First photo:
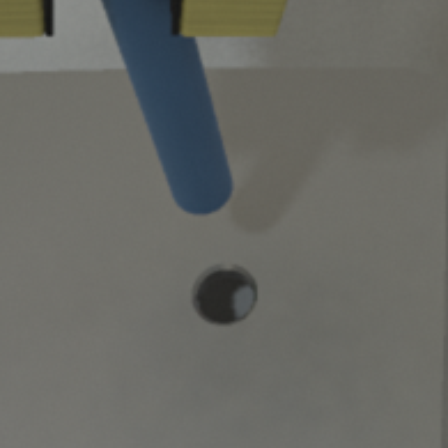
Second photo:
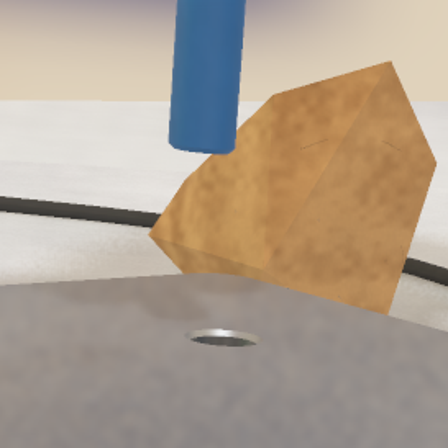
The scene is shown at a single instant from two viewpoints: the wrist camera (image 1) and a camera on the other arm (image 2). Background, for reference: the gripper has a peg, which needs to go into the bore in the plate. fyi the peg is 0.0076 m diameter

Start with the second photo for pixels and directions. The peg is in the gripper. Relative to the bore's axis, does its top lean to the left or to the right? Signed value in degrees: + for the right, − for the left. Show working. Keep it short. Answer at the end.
Tip at (201, 150)
10 mm back along its center line: (207, 62)
If it were straight, that would be at (206, 62)
The difference has a component of 1.4 px to the right
At about 9.01 px/mm, that's 1.4 / 9.01 = 0.2 mm
Its top leans asin(0.2 / 10) = 1° that way, so its tip points to the left
=> +1
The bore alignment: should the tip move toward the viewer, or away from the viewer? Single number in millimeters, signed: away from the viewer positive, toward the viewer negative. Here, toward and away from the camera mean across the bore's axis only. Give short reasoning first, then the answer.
The second photo: tip at (201, 150), bore at (223, 337)
The first photo: tip at (202, 188), bore at (224, 294)
Let g be the gap along the axis, d the offset away from the second photo's camera, and s the offset to the right in the second photo
s ≈ -3.7 mm
In the second photo it looks 21.4 mm out along the axis: 0.98 g + 0.21 d = 21.4
In the first photo it looks 1.8 mm across the axis (right is positive): 0.88 d + 0.47 s = 1.8
Solving: g = 21.0 mm, d = 4.0 mm
=> -4.0
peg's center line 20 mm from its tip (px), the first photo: (177, 108)
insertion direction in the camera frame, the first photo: [0.23, 0.32, 0.92]
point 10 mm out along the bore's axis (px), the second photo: (228, 252)
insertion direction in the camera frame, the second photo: [-0.10, 0.96, 0.25]
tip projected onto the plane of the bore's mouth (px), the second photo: (192, 328)
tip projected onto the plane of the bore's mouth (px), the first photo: (225, 256)
